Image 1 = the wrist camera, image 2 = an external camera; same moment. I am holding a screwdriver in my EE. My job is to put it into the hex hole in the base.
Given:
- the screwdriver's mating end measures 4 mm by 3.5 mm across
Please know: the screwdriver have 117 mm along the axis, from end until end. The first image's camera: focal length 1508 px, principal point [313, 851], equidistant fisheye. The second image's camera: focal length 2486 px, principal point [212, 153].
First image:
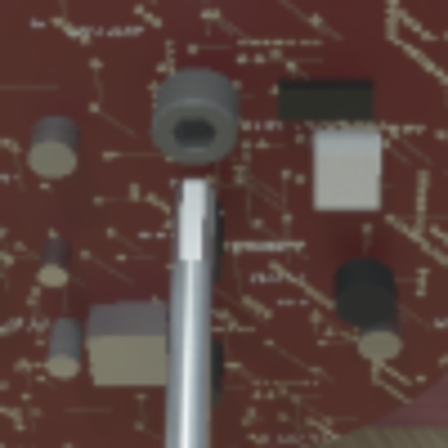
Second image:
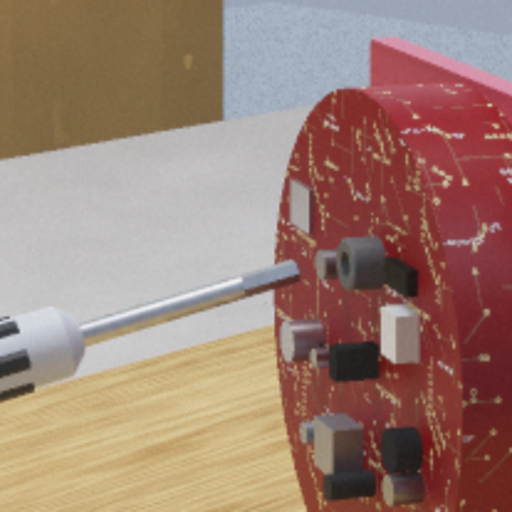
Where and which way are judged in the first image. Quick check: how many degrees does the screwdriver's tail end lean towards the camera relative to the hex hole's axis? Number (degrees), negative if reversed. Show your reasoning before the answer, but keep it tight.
Leading end at [194, 189]
20 mm back along its center line: [189, 358]
If it were straight, that would be at [184, 330]
The difference has a component of 30.9 px further from the camera
At about 7.35 px/mm, that's 30.9 / 7.35 = 4.2 mm
Its tail end leans asin(4.2 / 20) = 12° that way, so its leading end points nearer to the camera
Final answer: -12
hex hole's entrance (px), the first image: [194, 134]
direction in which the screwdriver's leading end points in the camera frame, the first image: [-0.01, -0.98, 0.21]
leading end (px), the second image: [296, 270]
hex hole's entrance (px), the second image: [344, 264]
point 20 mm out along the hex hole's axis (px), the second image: [231, 273]
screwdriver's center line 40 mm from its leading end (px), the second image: [70, 339]
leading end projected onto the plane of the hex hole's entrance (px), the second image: [345, 266]
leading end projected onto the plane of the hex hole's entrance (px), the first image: [199, 135]
